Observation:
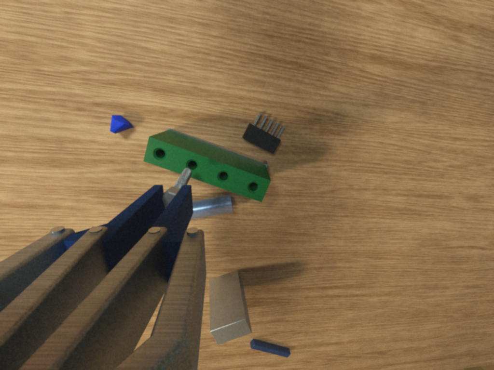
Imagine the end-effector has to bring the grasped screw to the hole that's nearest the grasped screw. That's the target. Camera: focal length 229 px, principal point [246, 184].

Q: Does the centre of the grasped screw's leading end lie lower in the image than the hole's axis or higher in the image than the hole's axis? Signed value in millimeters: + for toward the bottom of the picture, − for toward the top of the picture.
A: 0.7
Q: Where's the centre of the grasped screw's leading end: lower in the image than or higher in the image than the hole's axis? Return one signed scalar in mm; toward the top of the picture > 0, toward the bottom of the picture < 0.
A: -0.7
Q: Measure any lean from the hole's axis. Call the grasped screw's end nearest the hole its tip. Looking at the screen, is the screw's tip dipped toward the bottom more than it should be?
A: No
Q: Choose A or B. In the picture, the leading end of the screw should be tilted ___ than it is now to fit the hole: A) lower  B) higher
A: A
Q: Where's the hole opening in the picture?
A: [192, 165]
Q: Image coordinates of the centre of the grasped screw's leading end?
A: [187, 172]
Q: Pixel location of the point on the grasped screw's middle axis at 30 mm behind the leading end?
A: [178, 189]
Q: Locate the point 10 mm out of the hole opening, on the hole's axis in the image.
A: [189, 168]
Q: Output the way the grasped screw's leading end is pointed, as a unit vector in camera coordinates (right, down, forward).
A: [-0.01, -0.45, 0.89]
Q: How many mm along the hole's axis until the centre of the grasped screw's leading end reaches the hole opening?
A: Can't tell exactly at this size: probably 3 to 26 mm. A closer look would help.
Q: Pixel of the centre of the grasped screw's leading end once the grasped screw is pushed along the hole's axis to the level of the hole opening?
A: [192, 166]
